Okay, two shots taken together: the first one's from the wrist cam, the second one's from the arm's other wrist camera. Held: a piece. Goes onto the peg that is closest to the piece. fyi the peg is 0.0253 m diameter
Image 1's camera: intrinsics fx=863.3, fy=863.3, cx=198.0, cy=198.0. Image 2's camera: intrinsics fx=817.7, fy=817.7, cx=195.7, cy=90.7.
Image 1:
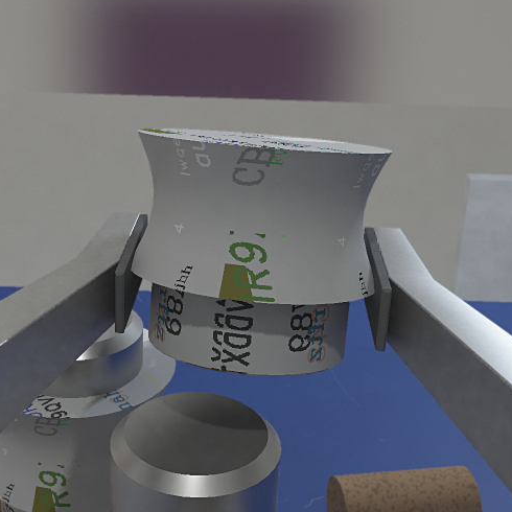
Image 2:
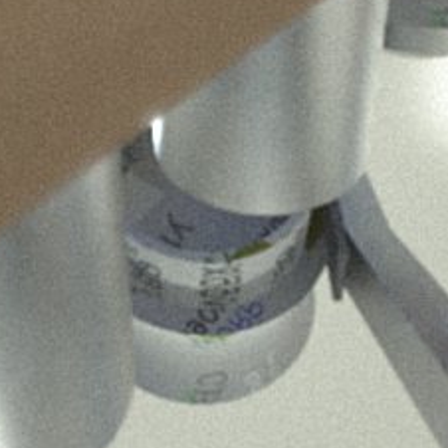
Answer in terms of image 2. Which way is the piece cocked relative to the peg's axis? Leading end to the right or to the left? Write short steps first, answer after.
Leading end at [205, 168]
30 mm back along its center line: [200, 287]
If it were straight, that would be at [206, 319]
The difference has a component of 7.5 px to the left
At about 6.23 px/mm, that's 7.5 / 6.23 = 1.2 mm
Its tail end leans asin(1.2 / 30) = 2° that way, so its leading end points to the right
Answer: right
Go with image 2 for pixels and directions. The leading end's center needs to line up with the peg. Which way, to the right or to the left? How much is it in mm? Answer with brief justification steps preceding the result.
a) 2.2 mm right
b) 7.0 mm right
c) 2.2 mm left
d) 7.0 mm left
Leading end at [205, 168], peg at [260, 157]
Gap along the axis ≈ 9.5 mm
Pushed straight on, it lands at [205, 111]
Its miss has a component of 55.2 px to the left
Scale that way ≈ 7.93 px/mm
Offset = 55.2 / 7.93 = 7.0 mm
Answer: b
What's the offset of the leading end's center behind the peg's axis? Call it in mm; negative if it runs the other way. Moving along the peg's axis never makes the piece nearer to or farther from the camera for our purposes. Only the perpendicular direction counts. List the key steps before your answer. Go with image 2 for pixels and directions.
Image 2: leading end at [205, 168], peg at [260, 157]
Image 1: leading end at [245, 344], peg at [196, 430]
Let g be the gap along the axis, d the offset away from image 2's camera, and s the offset to the right in image 2
s ≈ -7.0 mm
In image 2 it looks 2.0 mm out along the axis: 0.8 g - 0.6 d - 0.03 s = 2.0
In image 1 it looks 13.2 mm out along the axis: 0.83 g + 0.56 d + 0.01 s = 13.2
Solving: g = 9.5 mm, d = 9.7 mm
Answer: 9.7
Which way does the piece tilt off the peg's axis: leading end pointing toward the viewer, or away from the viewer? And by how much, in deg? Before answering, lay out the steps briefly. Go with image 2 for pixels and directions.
Leading end at [205, 168]
30 mm back along its center line: [200, 287]
If it were straight, that would be at [206, 319]
The difference has a component of 28.5 px away from the viewer
At about 4.73 px/mm, that's 28.5 / 4.73 = 6.0 mm
Its tail end leans asin(6.0 / 30) = 12° that way, so its leading end points toward the viewer
Answer: 12 degrees toward
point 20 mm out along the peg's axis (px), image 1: [200, 307]
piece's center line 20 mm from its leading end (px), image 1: [256, 215]
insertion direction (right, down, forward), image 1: [-0.03, 0.95, 0.32]
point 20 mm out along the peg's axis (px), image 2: [255, 275]
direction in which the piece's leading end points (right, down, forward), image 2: [0.02, -0.71, -0.70]
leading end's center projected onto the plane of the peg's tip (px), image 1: [242, 397]
